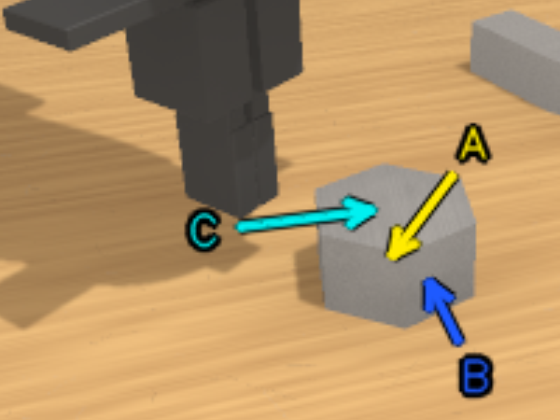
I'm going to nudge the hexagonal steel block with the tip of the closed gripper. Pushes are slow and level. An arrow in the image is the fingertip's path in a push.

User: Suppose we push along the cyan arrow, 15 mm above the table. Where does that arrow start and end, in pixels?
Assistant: From (240, 226) to (370, 210)

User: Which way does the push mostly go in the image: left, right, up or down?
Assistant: right

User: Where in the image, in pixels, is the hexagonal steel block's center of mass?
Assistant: (394, 242)

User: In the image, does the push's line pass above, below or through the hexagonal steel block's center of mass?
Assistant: Above it

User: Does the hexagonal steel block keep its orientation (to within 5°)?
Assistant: No.
